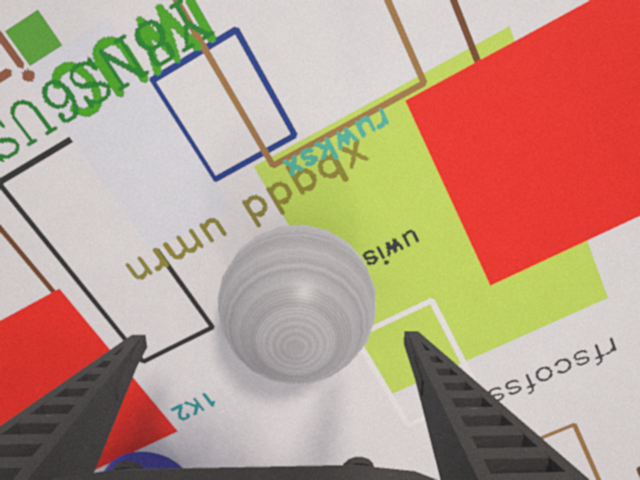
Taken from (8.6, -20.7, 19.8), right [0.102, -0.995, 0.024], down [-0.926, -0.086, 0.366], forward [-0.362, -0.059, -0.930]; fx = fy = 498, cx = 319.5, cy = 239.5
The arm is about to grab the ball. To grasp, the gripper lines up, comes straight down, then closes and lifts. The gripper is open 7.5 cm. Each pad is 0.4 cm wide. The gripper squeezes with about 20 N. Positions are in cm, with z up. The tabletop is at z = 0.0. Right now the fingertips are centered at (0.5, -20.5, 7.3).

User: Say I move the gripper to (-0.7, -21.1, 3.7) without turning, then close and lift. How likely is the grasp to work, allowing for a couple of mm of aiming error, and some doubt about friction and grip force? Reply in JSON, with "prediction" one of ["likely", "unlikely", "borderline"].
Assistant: {"prediction": "borderline"}
